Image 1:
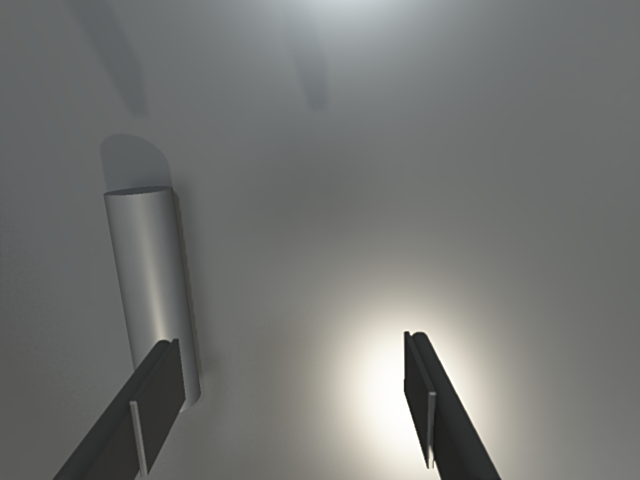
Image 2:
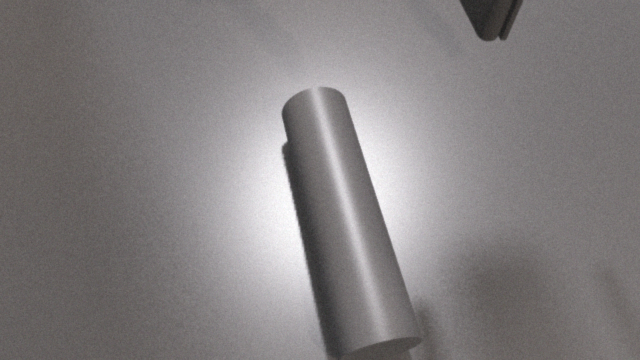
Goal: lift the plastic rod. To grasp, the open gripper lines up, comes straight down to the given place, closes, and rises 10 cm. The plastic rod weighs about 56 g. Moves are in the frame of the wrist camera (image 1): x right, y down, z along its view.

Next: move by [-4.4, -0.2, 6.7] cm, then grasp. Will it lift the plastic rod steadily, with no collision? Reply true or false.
false
